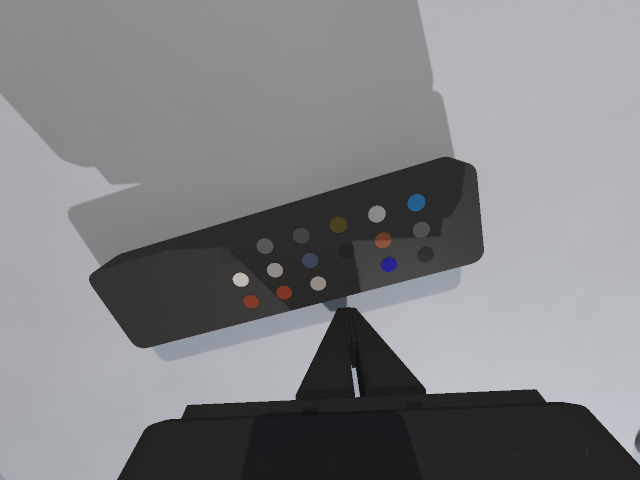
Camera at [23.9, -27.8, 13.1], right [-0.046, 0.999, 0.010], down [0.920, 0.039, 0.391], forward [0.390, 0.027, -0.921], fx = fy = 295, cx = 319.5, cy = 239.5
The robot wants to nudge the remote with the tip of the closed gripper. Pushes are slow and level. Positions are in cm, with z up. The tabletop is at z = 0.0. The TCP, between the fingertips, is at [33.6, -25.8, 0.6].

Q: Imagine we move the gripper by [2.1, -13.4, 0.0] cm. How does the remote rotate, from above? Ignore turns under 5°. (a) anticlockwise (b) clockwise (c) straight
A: c
